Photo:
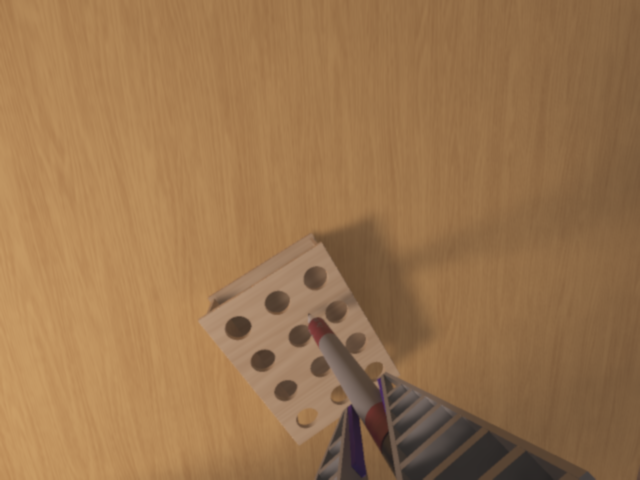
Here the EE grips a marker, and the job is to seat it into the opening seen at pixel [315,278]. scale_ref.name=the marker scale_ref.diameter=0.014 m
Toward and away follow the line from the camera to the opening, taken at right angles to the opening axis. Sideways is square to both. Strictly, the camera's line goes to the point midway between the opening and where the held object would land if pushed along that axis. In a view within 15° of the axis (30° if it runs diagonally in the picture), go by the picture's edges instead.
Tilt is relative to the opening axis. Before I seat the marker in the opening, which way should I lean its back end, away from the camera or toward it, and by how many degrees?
Away from the camera, by 4 degrees.

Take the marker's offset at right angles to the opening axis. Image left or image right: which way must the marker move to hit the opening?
Image right

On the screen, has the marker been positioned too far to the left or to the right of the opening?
It has been positioned too far to the left.

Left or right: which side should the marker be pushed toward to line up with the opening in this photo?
right

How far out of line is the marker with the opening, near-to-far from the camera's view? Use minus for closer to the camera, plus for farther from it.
+25 mm

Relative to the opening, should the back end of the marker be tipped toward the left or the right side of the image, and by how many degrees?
Toward the left side, 6 degrees
